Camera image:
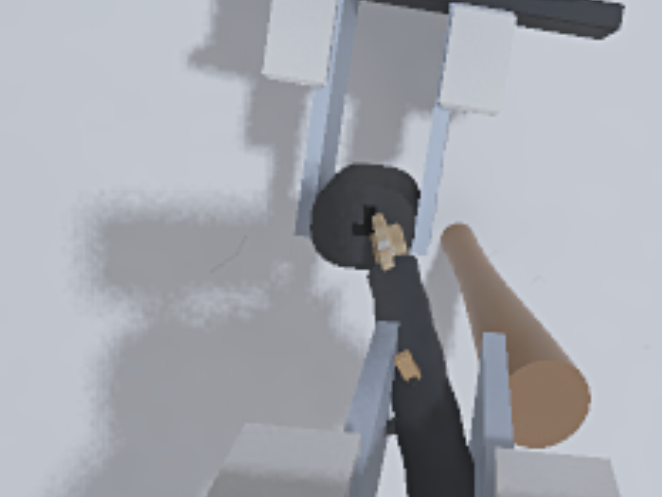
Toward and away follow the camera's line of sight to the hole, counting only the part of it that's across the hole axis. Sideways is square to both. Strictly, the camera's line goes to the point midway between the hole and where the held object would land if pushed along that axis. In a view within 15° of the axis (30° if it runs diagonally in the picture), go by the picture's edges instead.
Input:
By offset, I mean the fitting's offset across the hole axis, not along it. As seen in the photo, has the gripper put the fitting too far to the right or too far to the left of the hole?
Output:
It has put it too far to the right.
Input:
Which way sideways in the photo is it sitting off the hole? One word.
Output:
right
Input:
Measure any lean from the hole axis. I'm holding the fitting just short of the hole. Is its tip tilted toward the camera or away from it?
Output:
Toward the camera.
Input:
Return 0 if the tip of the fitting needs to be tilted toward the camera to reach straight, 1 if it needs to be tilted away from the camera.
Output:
1
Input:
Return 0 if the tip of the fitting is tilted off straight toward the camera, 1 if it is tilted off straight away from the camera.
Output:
0
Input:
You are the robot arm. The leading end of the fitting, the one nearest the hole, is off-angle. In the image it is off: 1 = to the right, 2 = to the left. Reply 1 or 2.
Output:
2
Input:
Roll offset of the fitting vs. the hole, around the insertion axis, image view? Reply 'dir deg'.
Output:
ccw 28
